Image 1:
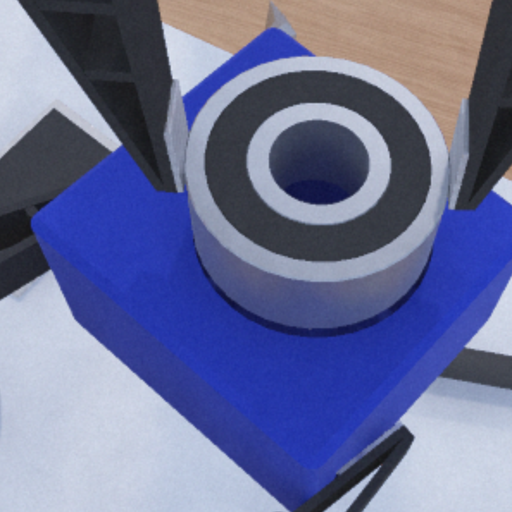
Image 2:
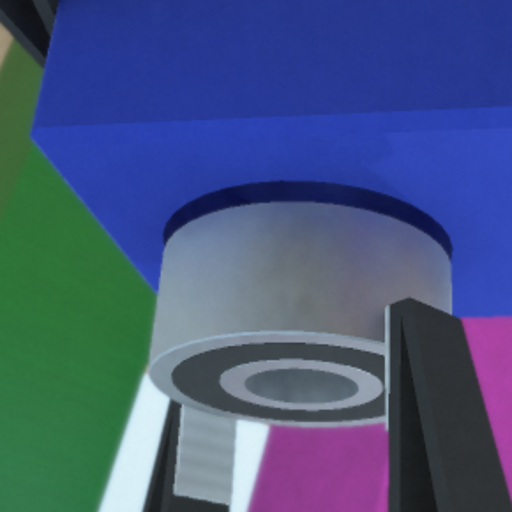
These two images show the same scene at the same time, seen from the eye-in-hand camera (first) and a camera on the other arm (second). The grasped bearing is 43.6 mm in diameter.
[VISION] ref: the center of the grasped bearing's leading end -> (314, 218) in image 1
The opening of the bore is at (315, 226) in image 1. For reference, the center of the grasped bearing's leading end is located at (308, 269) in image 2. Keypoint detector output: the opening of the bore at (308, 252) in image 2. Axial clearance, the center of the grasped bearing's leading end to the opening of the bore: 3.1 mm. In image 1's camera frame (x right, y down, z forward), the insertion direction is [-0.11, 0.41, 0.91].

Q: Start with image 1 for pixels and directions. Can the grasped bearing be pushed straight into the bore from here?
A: Yes. It's lined up and straight, so push it straight in.

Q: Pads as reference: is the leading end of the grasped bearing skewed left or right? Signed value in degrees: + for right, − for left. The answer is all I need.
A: -2
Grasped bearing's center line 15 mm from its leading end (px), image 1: (318, 173)
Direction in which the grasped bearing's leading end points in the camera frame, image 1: [-0.11, 0.41, 0.91]
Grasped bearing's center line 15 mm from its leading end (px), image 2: (303, 363)
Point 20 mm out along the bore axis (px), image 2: (301, 376)
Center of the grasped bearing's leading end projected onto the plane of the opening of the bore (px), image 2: (309, 251)
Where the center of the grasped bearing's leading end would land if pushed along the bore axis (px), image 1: (313, 226)
